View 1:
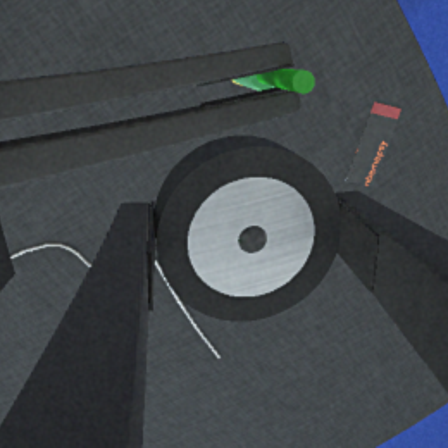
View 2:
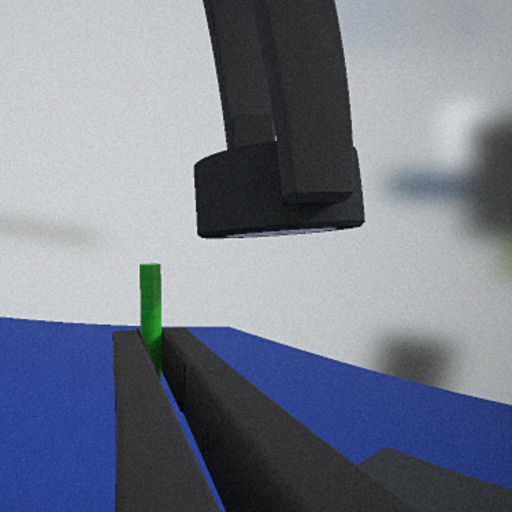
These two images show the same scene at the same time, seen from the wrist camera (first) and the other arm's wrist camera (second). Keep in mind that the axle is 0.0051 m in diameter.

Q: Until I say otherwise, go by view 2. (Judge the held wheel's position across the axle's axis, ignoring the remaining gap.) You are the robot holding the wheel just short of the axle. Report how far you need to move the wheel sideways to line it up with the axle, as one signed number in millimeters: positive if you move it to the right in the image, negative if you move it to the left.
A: -29.0 mm
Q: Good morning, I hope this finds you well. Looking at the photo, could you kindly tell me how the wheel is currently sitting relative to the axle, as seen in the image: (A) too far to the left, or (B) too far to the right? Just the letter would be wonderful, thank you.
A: B
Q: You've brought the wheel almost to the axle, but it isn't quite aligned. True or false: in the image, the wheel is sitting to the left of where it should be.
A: False
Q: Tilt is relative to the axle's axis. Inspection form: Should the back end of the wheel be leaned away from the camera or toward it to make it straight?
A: The back end should be leaned 3.2° toward the camera.
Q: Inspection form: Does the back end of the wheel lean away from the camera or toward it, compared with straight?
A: The back end leans 3.2° away from the camera.
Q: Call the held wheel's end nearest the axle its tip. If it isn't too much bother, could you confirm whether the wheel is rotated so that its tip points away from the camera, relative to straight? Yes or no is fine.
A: No
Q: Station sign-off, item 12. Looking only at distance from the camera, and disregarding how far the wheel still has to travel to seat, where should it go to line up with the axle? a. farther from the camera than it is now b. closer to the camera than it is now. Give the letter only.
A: a
